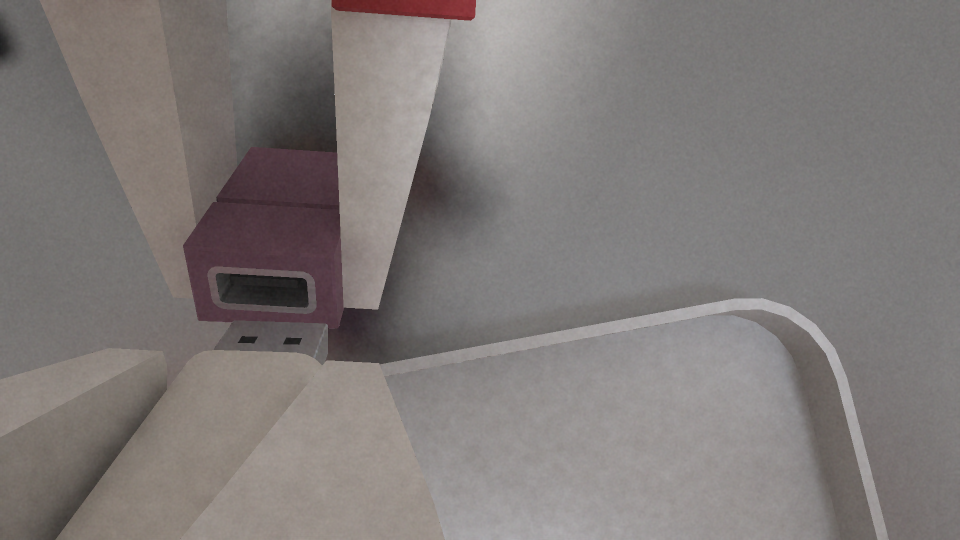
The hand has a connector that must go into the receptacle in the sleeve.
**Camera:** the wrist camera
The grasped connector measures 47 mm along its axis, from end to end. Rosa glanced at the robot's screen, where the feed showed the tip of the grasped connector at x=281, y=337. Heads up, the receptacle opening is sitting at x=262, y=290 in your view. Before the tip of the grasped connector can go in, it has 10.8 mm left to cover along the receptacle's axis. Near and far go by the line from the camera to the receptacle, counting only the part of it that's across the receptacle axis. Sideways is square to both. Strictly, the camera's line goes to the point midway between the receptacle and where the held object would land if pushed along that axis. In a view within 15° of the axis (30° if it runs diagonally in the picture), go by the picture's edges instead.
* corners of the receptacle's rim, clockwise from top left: x=215, y=272, x=306, y=278, x=309, y=307, x=220, y=302
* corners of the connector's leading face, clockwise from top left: x=232, y=319, x=328, y=322, x=328, y=354, x=234, y=351
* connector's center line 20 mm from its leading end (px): x=238, y=421
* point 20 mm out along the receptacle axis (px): x=217, y=388
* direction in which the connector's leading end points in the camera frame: [-0.06, -0.34, 0.94]
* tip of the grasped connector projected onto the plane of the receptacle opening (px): x=300, y=288
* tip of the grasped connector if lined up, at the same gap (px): x=240, y=339
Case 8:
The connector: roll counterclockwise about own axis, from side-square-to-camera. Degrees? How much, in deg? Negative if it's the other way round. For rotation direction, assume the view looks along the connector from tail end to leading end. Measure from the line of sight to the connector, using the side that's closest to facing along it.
25
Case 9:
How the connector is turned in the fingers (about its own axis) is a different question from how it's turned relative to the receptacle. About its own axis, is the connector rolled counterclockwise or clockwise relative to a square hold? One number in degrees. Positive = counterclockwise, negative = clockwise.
0
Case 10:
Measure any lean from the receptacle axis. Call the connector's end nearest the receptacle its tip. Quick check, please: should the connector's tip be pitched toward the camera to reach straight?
Yes
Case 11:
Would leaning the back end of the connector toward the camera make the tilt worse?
Yes
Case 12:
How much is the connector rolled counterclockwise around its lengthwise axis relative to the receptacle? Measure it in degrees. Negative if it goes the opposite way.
0
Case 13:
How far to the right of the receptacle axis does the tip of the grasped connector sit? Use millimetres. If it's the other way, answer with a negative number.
4.6
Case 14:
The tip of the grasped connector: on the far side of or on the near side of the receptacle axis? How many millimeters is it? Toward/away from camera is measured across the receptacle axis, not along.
near side, 2.8 mm
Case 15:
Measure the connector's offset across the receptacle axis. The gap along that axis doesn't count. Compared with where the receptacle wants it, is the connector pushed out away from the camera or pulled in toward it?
Pulled in
